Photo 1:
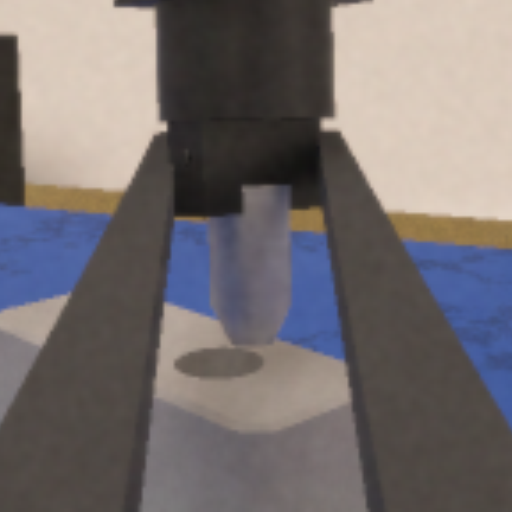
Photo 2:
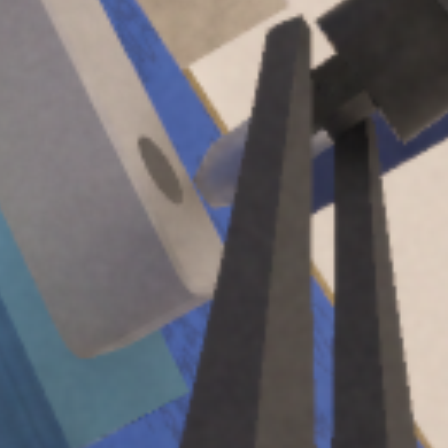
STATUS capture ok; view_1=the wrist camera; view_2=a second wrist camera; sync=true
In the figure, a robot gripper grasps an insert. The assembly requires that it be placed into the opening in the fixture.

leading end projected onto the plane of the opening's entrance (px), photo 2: [180, 206]
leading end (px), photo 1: [252, 343]
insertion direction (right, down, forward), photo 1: [0.01, 0.99, 0.14]
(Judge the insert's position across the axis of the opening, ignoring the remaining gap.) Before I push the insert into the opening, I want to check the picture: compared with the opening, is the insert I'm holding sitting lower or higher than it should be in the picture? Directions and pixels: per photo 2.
lower
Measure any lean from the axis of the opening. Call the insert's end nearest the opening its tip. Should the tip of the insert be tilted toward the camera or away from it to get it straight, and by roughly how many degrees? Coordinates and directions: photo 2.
Away from the camera, 7°
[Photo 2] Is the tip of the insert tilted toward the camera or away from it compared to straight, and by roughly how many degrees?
Toward the camera, 7°
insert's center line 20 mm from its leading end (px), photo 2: [327, 104]
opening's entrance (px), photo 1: [219, 362]
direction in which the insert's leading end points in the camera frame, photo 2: [-0.81, 0.58, 0.01]
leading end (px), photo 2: [203, 193]
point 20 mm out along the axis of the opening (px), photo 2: [290, 95]
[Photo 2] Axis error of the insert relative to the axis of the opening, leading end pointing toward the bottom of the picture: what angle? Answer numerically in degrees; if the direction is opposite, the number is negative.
6
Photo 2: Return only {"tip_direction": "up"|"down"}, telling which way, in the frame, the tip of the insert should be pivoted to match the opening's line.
{"tip_direction": "up"}
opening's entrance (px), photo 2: [161, 170]
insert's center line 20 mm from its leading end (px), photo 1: [247, 165]
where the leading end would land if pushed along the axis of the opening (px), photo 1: [252, 374]
